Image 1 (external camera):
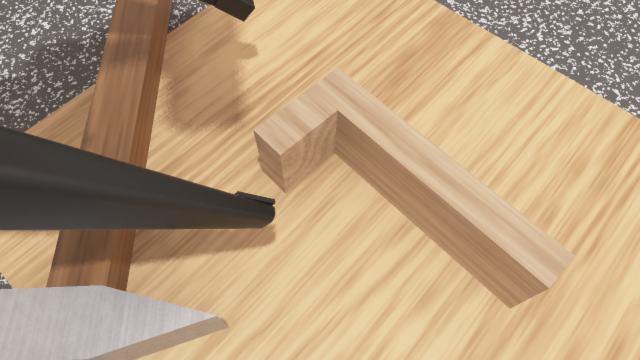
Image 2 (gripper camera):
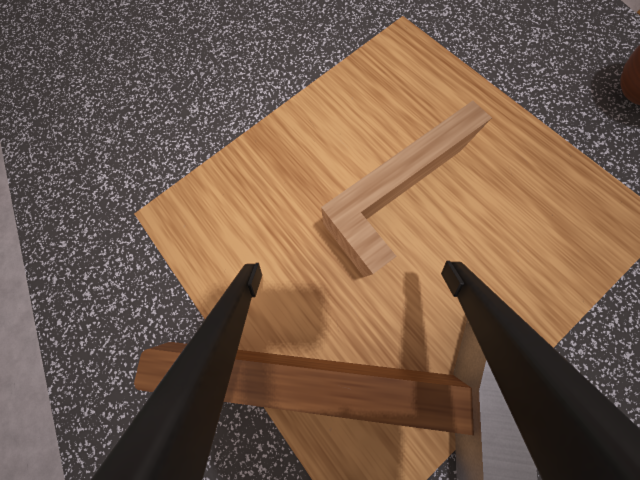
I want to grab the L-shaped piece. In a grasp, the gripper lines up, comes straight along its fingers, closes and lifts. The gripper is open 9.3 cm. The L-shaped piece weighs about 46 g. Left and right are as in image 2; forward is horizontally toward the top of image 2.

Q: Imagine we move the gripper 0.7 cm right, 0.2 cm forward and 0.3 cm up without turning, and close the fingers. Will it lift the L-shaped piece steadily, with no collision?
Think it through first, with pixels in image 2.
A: Open fingertips: (272, 263) and (460, 261)
Their height above the table: 4.1 cm
Way in: clear.
Between the pads: nothing. They close 0.6 cm short of it.
Answer: No

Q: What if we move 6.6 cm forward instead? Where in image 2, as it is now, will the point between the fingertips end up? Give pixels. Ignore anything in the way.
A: (347, 153)

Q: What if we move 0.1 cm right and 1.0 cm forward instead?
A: (351, 248)

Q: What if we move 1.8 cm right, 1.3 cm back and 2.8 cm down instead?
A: (375, 292)

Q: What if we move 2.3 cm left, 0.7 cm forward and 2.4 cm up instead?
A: (300, 245)
